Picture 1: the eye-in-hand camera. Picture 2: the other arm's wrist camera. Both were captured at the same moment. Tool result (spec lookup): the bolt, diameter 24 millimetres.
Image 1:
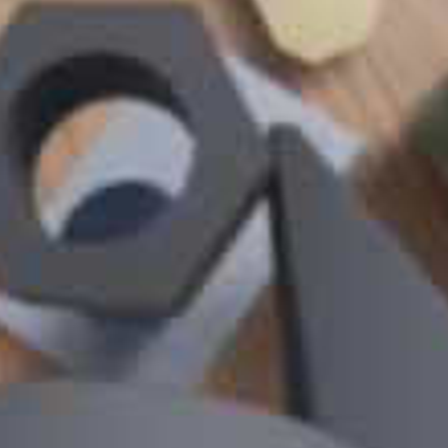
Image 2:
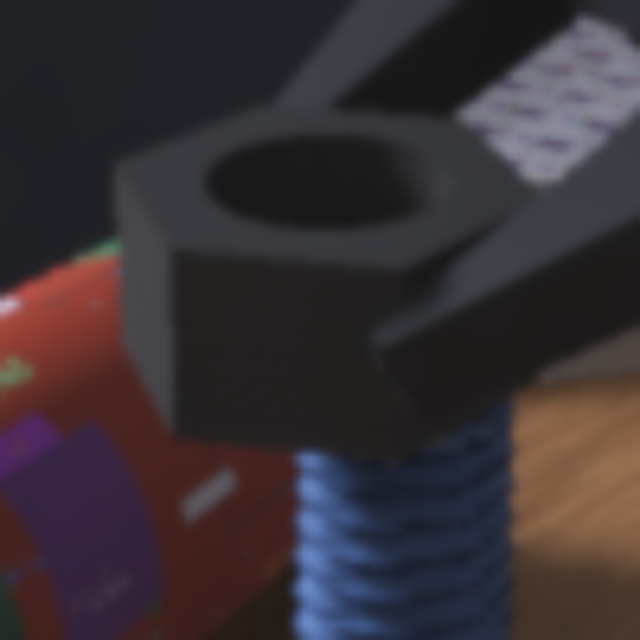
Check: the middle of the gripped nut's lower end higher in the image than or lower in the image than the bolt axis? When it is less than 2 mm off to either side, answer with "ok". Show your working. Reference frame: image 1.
Bottom at (116, 182), bolt at (130, 253)
Gap along the axis ≈ 5.4 mm
Pushed straight on, it lands at (118, 188)
Its miss has a component of 65.7 px up in the image
Scale that way ≈ 6.55 px/mm
Offset = 65.7 / 6.55 = 10.0 mm
Answer: higher
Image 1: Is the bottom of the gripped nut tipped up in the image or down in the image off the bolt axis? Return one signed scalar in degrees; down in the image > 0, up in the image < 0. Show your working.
Bottom at (116, 182)
20 mm back along its center line: (93, 147)
If it were straight, that would be at (110, 155)
The difference has a component of 8.4 px up in the image
At about 7.87 px/mm, that's 8.4 / 7.87 = 1.1 mm
Its top leans asin(1.1 / 20) = 3° that way, so its bottom points down in the image
Answer: 3
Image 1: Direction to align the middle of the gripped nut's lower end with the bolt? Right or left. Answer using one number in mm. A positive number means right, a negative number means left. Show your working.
Bottom at (116, 182), bolt at (130, 253)
Gap along the axis ≈ 5.4 mm
Pushed straight on, it lands at (118, 188)
Its miss has a component of 11.9 px left
Scale that way ≈ 6.61 px/mm
Offset = 11.9 / 6.61 = 1.8 mm
Answer: 1.8
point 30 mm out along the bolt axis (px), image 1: (123, 230)
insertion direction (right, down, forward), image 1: [0.10, 0.08, 0.99]
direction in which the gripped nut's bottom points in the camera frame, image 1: [0.20, 0.14, 0.97]
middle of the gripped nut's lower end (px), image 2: (327, 362)
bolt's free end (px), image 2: (406, 391)
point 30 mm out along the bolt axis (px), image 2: (409, 117)
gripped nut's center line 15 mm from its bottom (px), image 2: (326, 228)
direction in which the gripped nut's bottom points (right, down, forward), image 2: [0.00, 0.95, 0.31]
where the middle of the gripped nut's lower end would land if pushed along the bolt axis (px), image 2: (327, 410)
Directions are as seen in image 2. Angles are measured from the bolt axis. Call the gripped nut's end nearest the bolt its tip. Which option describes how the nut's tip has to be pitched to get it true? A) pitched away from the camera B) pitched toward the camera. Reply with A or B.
B
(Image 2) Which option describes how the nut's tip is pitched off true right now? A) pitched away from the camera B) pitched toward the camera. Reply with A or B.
A
